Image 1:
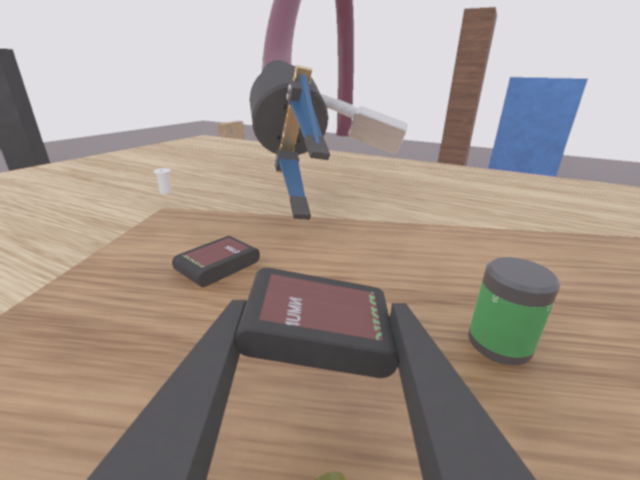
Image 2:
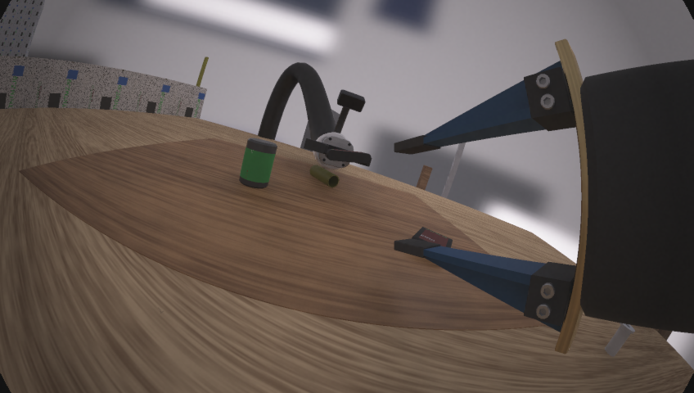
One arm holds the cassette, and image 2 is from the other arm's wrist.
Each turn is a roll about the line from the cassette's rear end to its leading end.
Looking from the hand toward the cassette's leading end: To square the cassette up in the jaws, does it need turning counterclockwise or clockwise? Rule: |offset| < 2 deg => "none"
counterclockwise
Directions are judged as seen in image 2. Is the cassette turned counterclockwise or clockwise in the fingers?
counterclockwise
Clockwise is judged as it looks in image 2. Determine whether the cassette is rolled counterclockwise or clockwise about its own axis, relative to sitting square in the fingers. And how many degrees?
counterclockwise, 11 deg
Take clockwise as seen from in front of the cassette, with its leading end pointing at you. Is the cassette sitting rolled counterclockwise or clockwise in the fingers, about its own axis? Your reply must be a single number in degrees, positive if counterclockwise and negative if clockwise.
11
